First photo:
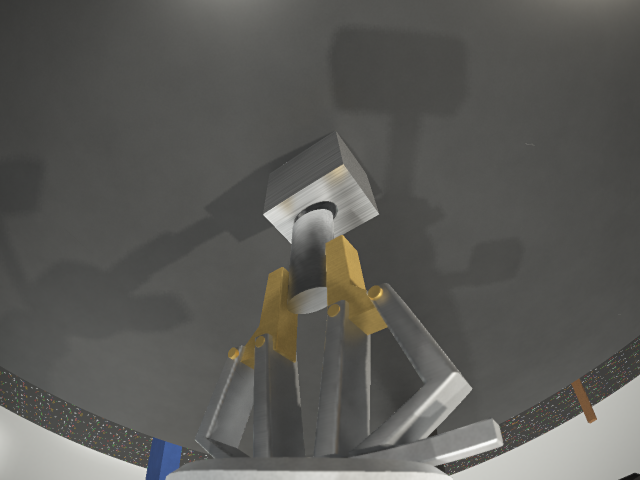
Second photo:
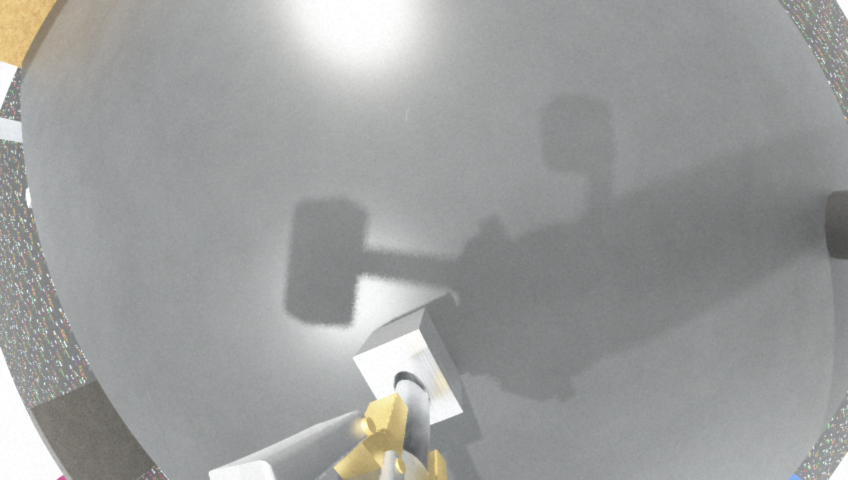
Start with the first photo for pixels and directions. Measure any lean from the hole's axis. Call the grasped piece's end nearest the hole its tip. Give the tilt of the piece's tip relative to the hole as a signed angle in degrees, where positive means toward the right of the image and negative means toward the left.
+2°
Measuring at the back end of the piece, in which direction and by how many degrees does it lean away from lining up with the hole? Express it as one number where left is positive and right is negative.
+2°
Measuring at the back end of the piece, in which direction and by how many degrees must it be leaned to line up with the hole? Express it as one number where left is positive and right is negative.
-2°
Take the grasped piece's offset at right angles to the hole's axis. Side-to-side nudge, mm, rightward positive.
1.7 mm
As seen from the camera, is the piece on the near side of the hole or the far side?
far
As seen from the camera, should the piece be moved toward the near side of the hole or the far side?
near
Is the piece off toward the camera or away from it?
away
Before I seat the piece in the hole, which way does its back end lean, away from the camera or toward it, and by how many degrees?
Away from the camera, by 3 degrees.
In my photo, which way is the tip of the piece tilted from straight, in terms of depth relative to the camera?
Toward the camera
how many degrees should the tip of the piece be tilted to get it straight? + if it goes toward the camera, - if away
-3°
